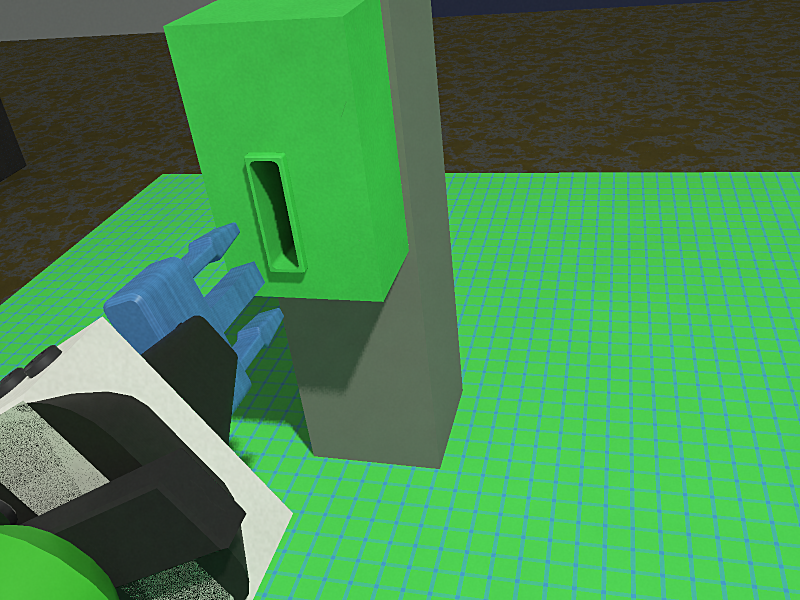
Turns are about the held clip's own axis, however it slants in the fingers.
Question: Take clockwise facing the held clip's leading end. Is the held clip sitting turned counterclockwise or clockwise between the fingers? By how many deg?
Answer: Counterclockwise, 13 degrees
